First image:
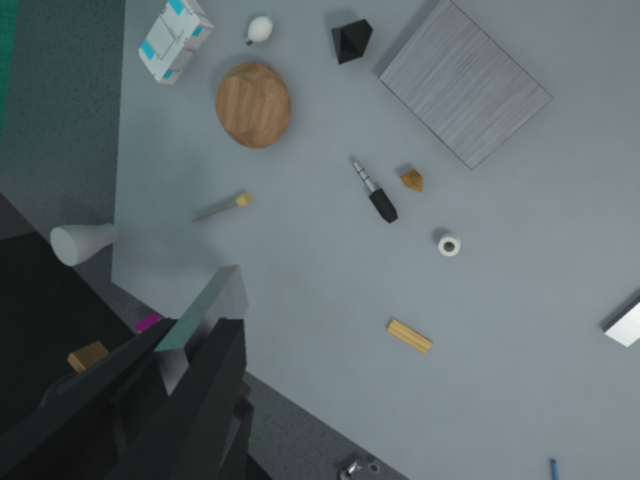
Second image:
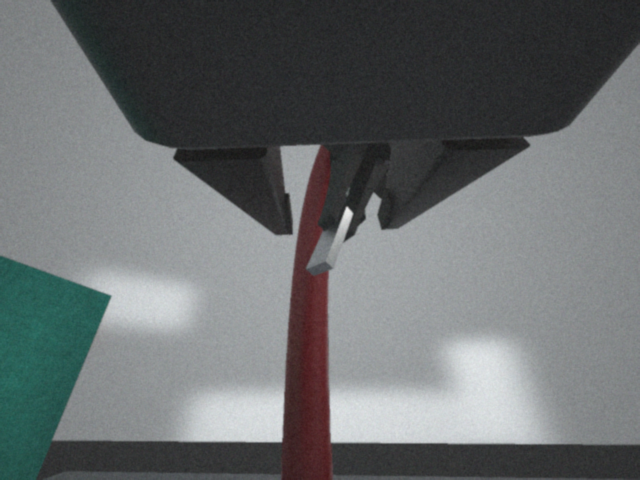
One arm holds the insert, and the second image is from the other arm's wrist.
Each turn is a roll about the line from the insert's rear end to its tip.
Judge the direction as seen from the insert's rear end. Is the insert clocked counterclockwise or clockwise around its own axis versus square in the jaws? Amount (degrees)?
counterclockwise, 9 deg

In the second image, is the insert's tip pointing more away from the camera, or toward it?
toward

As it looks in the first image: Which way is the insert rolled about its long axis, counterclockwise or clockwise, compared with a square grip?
counterclockwise

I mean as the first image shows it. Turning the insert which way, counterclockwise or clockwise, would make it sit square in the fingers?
clockwise

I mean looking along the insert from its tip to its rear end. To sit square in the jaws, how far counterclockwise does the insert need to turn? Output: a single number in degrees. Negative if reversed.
9

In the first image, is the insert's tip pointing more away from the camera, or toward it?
away
